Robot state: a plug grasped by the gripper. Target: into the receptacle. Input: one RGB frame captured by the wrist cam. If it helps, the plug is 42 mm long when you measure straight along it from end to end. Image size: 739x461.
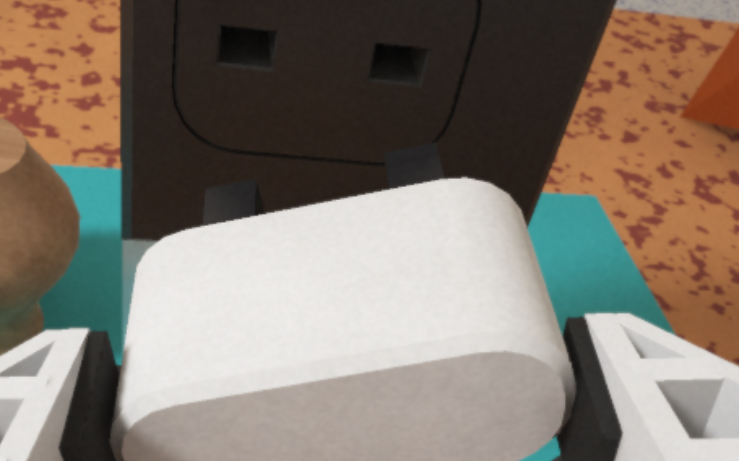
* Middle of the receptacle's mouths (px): x=323, y=56
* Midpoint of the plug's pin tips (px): x=322, y=177
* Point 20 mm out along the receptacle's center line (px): x=337, y=131
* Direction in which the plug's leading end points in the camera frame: [-0.04, -0.73, 0.68]
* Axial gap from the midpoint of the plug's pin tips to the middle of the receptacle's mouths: 29 mm
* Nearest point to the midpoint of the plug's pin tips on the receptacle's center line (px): x=344, y=169
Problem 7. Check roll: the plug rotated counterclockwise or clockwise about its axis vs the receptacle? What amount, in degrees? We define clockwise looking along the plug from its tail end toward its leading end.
21° counterclockwise
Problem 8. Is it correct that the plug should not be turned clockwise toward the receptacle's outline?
No
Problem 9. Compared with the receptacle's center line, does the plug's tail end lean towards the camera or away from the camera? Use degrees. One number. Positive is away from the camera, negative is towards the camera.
-1
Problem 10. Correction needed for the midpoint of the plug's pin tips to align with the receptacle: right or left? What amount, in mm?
3 mm right
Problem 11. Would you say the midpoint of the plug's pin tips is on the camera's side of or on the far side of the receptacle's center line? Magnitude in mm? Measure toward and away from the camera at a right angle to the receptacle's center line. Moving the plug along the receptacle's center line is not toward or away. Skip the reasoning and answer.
1 mm to the far side
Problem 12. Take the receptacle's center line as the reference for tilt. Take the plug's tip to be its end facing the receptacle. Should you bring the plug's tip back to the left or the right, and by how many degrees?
The left, 3°
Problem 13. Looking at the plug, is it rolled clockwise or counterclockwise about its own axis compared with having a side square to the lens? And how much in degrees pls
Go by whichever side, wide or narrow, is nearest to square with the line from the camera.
8° counterclockwise
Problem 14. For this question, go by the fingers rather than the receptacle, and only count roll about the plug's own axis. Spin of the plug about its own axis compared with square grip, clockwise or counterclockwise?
Counterclockwise
